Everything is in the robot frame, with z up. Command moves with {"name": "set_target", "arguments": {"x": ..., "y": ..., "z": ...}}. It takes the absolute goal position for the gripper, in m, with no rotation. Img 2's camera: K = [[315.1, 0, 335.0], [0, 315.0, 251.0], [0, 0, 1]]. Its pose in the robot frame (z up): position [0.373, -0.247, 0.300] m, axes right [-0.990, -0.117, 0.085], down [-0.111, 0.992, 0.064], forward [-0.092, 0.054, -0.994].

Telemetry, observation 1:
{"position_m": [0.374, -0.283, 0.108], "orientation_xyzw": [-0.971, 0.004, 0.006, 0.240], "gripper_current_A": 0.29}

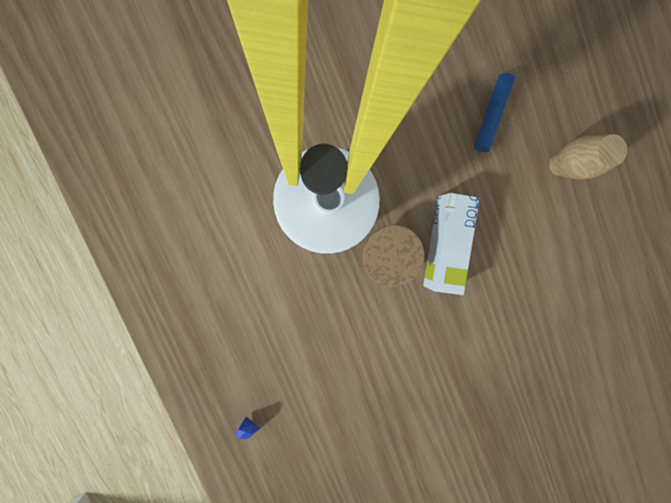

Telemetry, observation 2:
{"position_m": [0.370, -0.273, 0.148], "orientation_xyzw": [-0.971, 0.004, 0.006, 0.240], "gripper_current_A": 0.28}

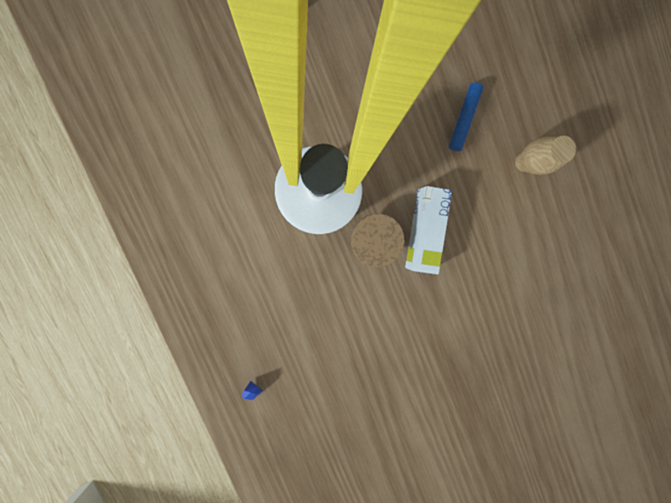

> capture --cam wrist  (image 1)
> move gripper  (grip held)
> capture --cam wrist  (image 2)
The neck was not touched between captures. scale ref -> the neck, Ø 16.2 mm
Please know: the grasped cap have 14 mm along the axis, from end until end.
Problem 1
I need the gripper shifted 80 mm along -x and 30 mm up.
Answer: {"name": "set_target", "arguments": {"x": 0.290, "y": -0.273, "z": 0.178}}
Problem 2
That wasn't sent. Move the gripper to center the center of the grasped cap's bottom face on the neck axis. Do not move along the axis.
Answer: {"name": "set_target", "arguments": {"x": 0.370, "y": -0.273, "z": 0.148}}
